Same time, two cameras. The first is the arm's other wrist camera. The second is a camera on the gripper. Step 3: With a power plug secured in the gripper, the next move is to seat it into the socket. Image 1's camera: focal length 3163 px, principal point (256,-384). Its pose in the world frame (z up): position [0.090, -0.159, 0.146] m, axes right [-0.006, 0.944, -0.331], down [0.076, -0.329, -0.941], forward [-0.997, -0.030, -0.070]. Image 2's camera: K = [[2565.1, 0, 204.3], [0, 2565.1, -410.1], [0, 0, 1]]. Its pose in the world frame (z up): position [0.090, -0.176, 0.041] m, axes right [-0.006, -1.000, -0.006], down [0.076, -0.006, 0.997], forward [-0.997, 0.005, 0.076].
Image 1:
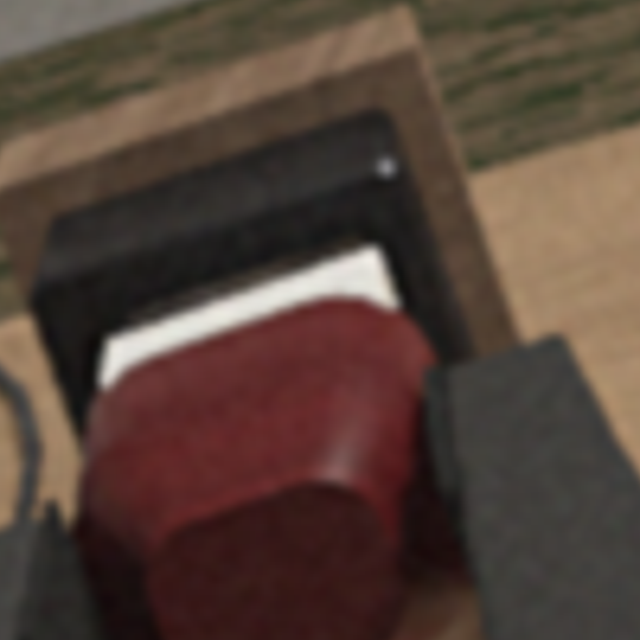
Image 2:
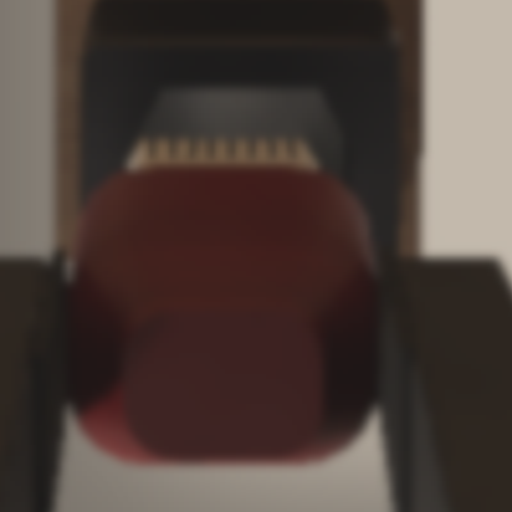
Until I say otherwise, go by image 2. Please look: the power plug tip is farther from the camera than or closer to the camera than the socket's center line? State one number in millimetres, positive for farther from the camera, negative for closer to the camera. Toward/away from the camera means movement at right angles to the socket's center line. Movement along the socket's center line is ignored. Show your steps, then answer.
Image 2: leading end at (222,219), socket at (240,167)
Image 1: leading end at (276,385), socket at (262,370)
Let g be the gap along the axis, d the offset away from image 2's camera, and s the offset to the right in image 2
s ≈ -1.3 mm
In image 2 it looks 3.3 mm out along the axis: 0.29 g + 0.96 d + 0.01 s = 3.3
In image 1 it looks 0.8 mm out along the axis: 0.31 g - 0.89 d + 0.34 s = 0.8
Solving: g = 7.5 mm, d = 1.2 mm
Answer: 1.2
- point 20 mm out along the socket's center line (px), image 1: (260,497)
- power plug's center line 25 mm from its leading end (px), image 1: (276,561)
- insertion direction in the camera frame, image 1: [0.01, -0.08, 1.00]
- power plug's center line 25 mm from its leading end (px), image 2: (222,362)
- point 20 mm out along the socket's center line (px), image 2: (243,265)
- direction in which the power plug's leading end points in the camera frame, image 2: [0.01, -0.08, 1.00]
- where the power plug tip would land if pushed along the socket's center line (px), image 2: (222,184)
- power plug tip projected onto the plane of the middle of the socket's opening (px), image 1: (276,342)
